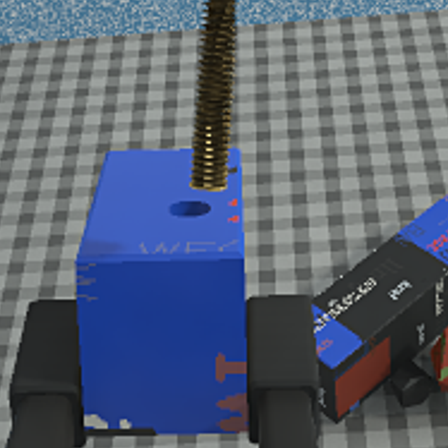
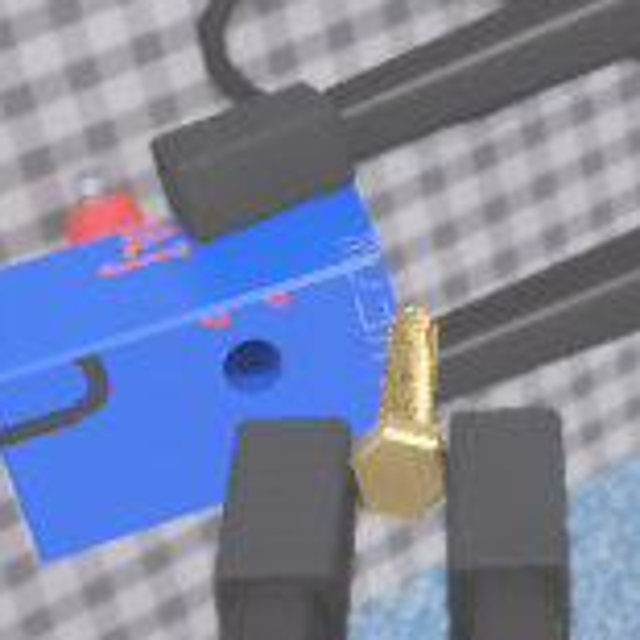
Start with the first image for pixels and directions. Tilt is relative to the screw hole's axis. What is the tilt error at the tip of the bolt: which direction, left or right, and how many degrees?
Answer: Left, 6°
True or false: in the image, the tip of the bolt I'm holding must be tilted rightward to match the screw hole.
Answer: True
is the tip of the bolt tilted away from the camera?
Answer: no
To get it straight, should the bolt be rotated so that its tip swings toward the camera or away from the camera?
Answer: Away from the camera
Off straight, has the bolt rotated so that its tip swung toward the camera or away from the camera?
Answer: Toward the camera
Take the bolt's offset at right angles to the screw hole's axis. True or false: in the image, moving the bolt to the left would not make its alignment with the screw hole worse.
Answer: True
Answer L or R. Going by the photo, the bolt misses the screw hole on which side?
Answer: R
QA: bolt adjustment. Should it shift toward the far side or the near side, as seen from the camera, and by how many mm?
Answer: Far side, 12.9 mm
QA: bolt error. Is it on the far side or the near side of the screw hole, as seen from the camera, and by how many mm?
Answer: Near side, 12.9 mm
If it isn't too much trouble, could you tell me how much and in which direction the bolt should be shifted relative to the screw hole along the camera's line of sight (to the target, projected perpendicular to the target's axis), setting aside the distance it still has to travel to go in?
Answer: 12.9 mm away from the camera
